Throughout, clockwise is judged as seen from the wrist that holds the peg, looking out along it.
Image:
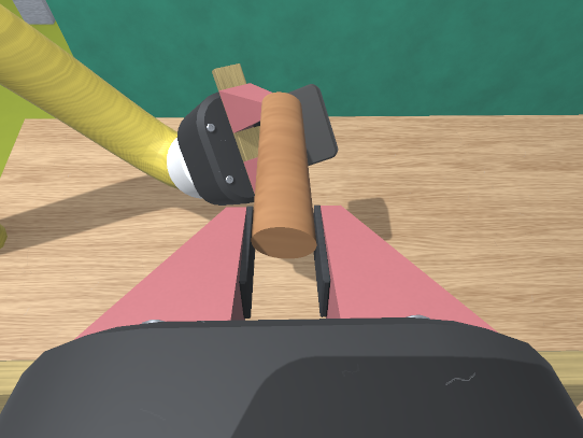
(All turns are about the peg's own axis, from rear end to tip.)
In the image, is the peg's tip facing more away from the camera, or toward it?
away

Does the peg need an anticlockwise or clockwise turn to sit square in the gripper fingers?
anticlockwise

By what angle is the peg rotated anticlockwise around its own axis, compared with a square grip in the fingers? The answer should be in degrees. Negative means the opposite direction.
-9.8
